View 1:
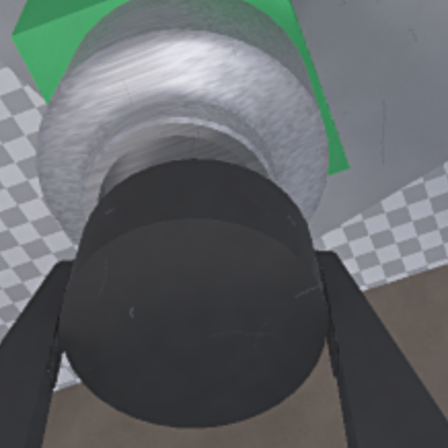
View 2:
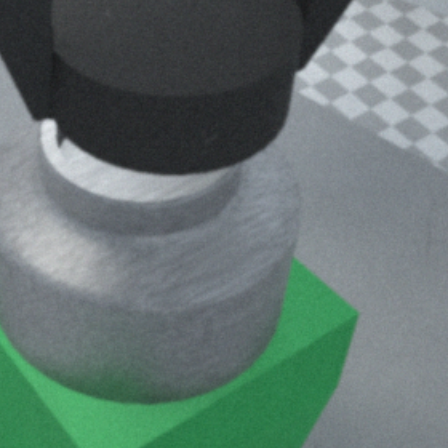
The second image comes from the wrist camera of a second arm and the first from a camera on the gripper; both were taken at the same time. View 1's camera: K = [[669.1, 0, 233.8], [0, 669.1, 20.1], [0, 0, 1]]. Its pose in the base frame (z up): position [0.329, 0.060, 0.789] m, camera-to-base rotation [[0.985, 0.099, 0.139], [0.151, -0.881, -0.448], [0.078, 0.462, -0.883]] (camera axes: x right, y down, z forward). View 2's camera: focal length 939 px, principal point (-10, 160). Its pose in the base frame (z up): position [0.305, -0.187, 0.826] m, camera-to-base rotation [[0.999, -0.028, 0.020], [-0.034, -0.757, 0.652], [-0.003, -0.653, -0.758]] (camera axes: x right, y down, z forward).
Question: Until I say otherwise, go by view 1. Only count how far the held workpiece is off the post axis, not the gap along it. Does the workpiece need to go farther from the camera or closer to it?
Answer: Closer to the camera, by 3.8 mm.
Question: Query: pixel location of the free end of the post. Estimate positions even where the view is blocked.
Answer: (180, 207)
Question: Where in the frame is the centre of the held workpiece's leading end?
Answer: (197, 259)
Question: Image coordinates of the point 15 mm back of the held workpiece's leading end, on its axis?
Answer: (195, 312)
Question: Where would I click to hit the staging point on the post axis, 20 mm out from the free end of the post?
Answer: (175, 268)
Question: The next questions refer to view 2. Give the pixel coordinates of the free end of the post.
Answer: (139, 131)
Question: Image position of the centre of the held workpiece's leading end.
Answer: (166, 95)
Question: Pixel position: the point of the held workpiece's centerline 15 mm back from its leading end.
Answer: (169, 36)
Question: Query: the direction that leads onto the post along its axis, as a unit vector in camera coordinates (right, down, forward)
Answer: [0.08, 0.74, 0.67]
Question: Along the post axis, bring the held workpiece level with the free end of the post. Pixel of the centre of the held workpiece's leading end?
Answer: (163, 140)
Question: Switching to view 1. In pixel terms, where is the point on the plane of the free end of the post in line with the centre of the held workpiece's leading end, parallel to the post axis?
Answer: (198, 222)
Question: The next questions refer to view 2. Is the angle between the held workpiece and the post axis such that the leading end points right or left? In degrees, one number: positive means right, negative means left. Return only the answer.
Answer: 0
